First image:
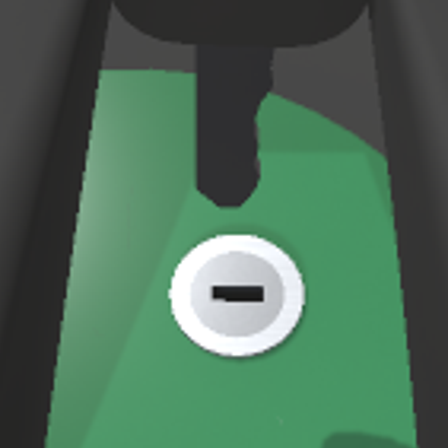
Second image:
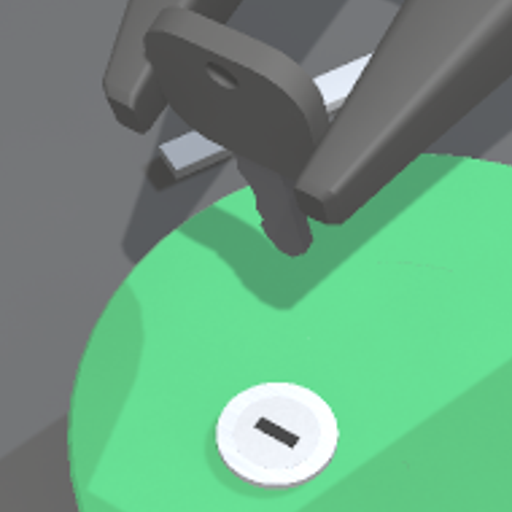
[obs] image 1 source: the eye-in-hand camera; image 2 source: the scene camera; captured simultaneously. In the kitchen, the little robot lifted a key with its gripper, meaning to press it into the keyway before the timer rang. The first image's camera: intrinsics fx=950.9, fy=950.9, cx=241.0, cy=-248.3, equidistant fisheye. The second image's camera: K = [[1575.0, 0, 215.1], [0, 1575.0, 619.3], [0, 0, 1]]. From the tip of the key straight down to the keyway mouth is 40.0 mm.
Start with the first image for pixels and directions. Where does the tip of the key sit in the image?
[229, 199]
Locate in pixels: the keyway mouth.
[237, 293]
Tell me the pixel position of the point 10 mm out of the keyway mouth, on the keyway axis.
[237, 272]
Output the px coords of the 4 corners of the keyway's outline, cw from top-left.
[211, 285], [263, 286], [262, 302], [210, 300]
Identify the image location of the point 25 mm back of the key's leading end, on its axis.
[238, 14]
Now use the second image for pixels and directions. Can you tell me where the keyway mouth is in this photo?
[276, 432]
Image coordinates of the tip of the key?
[290, 247]
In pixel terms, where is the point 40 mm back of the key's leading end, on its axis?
[228, 58]
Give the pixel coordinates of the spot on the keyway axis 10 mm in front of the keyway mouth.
[276, 393]
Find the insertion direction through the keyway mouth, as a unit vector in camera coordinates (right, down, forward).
[0.04, 0.45, 0.89]
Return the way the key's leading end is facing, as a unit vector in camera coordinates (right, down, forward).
[0.20, 0.25, 0.95]
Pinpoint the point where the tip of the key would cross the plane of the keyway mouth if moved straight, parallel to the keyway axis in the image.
[289, 426]
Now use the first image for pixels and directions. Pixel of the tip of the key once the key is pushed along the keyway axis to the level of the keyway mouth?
[229, 307]
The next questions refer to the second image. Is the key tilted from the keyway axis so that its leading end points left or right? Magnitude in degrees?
Right, 9°
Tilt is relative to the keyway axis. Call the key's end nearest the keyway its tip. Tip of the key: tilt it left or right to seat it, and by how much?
Left by 9°
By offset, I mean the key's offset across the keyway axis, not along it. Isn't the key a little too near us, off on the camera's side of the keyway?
No
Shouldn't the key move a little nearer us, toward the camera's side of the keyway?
Yes
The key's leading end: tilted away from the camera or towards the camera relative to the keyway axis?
Away
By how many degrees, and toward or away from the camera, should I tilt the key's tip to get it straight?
12 degrees, toward the camera.
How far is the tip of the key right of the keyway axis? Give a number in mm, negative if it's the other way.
+2
